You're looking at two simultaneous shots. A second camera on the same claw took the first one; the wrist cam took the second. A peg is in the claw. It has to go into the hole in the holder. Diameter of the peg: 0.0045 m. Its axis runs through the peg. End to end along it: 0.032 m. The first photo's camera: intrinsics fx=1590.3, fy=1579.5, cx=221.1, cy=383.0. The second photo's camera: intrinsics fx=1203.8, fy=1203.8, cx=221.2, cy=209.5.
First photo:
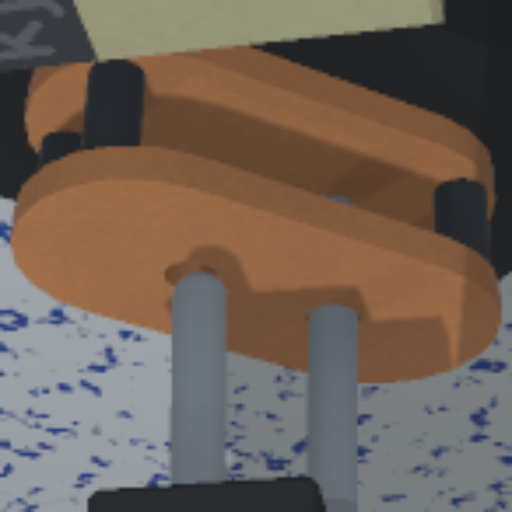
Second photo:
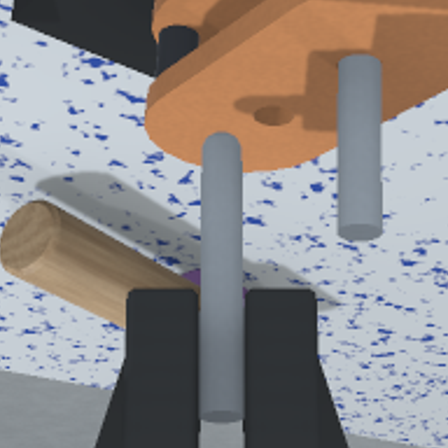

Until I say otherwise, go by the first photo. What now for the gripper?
Tilt the peg's rear end 2 degrees to the left and 2 degrees toward the viewer, pivoting on its tip. Shift the peg 0.8 mm to the left and 6.1 mm away from the viewer. Then guide it straight in.
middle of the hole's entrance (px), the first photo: (190, 275)
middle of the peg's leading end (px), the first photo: (199, 275)
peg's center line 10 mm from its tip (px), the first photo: (199, 382)
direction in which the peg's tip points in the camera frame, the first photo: [0.00, -0.90, 0.44]
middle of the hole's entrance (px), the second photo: (273, 116)
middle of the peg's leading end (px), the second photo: (221, 134)
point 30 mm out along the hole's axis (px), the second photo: (265, 369)
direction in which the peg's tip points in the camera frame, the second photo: [0.00, -0.90, 0.44]
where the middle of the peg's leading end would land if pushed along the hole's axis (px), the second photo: (223, 105)
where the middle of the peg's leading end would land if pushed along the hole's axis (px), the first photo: (201, 238)
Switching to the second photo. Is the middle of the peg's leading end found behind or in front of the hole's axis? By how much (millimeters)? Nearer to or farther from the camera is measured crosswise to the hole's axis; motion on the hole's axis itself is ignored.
2.1 mm in front
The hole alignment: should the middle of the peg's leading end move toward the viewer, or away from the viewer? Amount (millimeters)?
2.1 mm away
